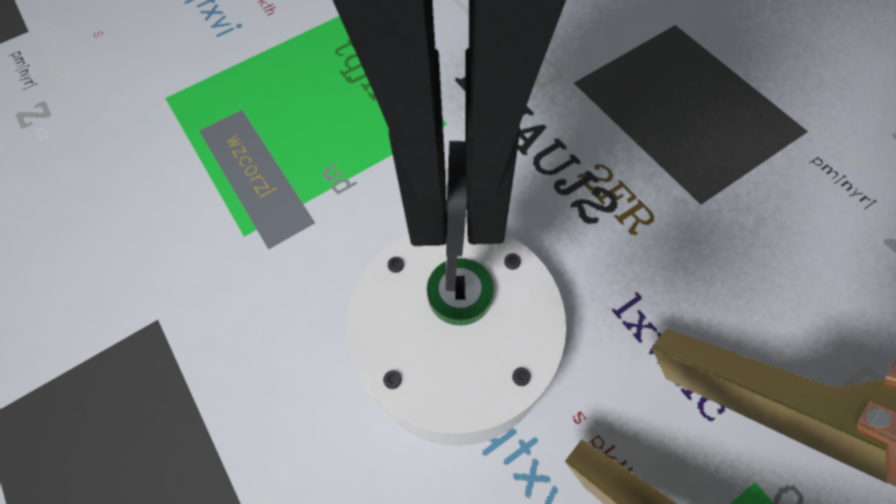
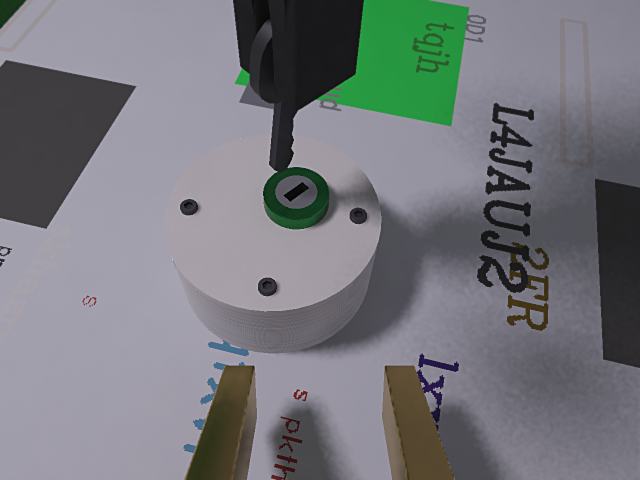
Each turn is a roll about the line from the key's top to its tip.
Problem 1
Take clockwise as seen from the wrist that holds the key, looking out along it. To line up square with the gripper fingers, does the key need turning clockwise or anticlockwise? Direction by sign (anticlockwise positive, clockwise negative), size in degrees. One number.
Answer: +2

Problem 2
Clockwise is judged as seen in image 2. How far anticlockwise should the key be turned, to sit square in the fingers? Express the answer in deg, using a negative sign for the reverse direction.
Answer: +2

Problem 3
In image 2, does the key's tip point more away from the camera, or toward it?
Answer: away
